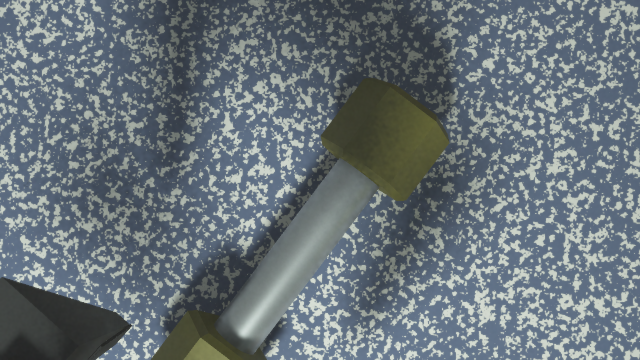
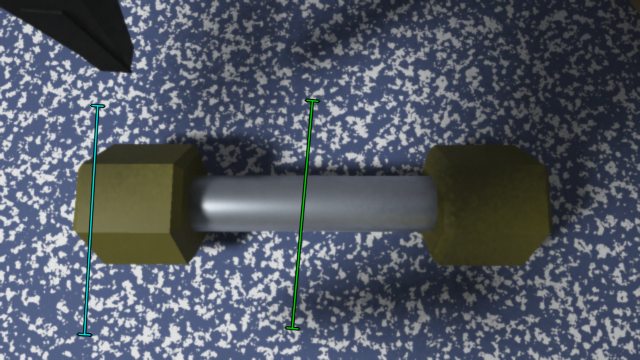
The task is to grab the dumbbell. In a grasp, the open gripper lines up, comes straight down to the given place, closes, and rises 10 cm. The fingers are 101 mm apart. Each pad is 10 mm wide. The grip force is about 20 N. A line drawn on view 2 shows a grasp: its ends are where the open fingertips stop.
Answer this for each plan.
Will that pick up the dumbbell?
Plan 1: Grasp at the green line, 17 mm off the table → Yes.
